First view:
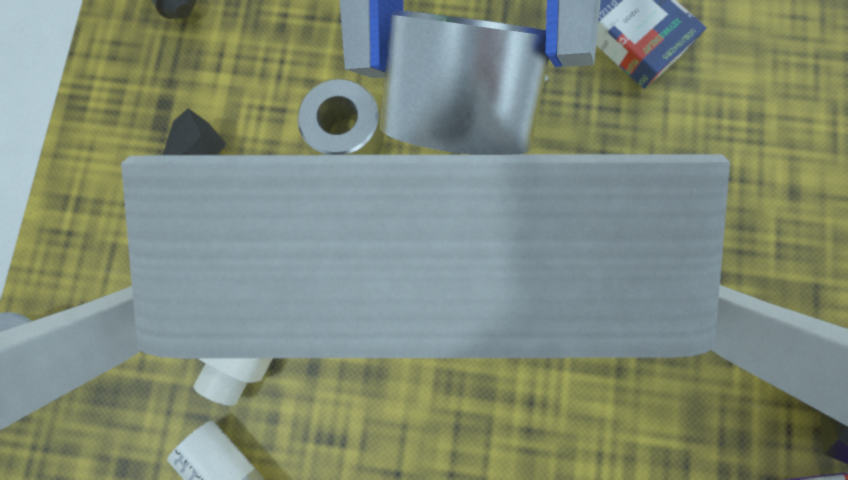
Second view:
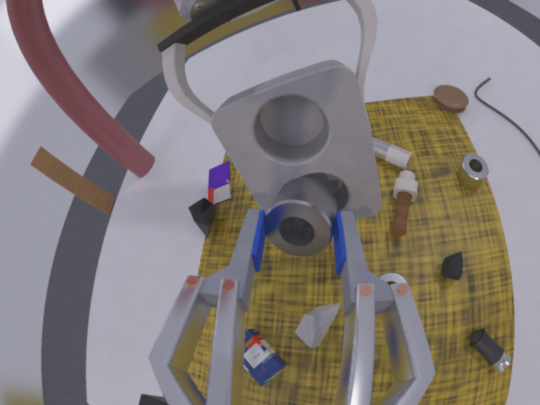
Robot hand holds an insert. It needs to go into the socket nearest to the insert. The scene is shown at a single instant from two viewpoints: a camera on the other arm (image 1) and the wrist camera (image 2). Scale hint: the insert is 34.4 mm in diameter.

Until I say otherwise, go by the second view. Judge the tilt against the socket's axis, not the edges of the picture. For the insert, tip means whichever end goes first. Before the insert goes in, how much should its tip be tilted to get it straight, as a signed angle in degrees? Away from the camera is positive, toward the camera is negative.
-11°
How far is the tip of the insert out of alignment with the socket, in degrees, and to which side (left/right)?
11 degrees, right
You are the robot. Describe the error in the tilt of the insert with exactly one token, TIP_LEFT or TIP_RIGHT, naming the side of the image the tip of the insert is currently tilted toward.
TIP_RIGHT
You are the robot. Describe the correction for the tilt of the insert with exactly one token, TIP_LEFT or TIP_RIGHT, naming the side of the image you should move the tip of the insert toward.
TIP_LEFT
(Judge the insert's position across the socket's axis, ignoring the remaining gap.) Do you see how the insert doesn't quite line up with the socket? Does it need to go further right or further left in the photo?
It needs to go further right.
